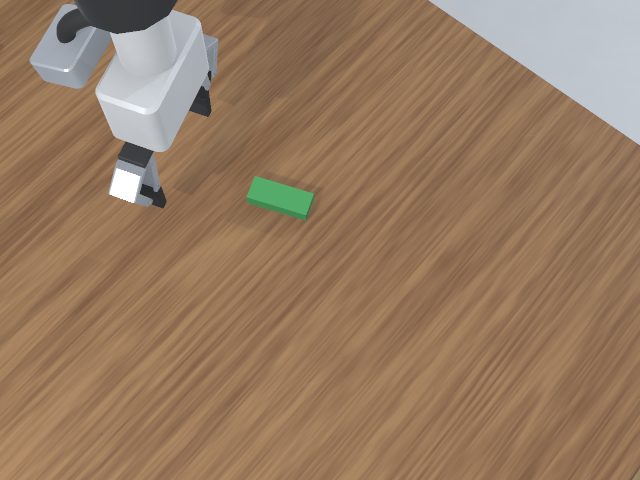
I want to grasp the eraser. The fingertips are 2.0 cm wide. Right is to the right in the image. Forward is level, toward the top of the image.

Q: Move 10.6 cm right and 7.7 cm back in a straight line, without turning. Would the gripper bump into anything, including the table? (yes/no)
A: no
